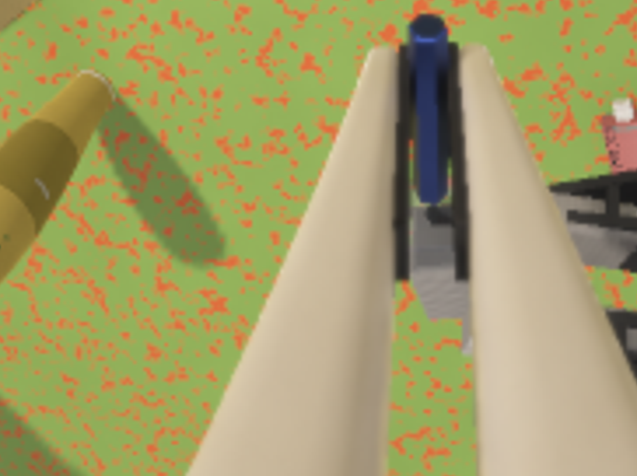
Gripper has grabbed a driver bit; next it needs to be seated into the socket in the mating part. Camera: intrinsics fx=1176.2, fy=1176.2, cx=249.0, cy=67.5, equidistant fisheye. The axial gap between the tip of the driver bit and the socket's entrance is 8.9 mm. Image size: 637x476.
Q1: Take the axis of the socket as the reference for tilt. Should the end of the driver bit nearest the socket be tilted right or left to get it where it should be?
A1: right
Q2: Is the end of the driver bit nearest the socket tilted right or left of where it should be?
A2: left
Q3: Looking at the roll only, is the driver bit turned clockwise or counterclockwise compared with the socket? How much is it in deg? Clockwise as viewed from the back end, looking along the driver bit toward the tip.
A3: Unclear from this view: probably between 14° clockwise and 16° counterclockwise. A closer look or another angle would help.
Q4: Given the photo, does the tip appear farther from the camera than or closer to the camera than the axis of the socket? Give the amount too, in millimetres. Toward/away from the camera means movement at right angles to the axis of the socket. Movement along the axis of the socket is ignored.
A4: Closer, 2.0 mm
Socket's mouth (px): (443, 211)
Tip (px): (431, 192)
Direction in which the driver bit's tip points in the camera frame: [0.13, 0.63, 0.76]
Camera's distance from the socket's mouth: 16.9 cm
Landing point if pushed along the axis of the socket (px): (443, 224)
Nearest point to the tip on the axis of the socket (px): (431, 178)
